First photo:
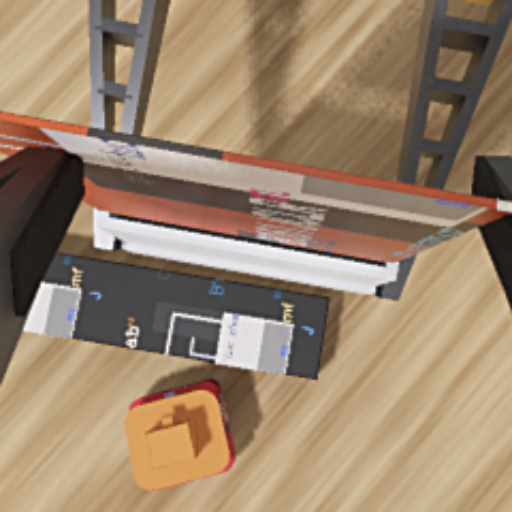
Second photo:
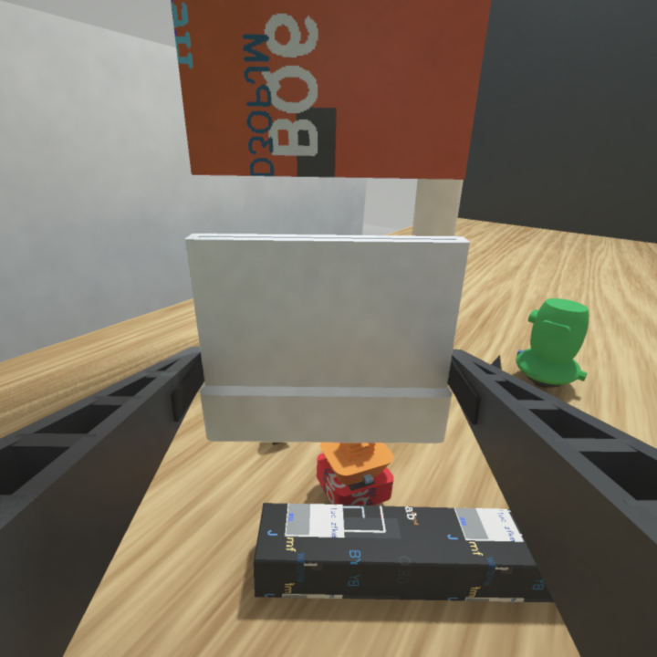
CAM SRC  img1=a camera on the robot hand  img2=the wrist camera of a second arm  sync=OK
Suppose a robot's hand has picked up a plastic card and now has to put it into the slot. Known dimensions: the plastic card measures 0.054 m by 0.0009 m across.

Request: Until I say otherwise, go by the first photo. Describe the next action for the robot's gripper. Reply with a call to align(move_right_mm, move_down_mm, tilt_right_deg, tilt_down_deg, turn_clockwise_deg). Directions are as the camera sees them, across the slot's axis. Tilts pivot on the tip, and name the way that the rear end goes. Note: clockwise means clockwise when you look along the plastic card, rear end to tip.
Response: align(0.0, -0.1, 0, 0, 0)
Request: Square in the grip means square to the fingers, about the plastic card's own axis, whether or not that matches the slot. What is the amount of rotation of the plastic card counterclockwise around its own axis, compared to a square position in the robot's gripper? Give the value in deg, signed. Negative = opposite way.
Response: -8.3
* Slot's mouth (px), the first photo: (248, 239)
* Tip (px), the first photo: (246, 234)
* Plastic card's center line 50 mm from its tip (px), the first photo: (235, 201)
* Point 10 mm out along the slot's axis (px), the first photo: (246, 234)
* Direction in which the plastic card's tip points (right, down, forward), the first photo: [-0.03, 0.20, 0.98]
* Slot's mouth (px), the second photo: (327, 237)
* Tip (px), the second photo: (328, 177)
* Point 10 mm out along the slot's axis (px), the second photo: (328, 187)
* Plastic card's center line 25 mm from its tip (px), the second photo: (330, 23)
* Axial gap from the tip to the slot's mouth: 12 mm
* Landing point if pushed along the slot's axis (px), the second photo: (327, 237)
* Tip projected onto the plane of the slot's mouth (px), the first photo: (247, 240)
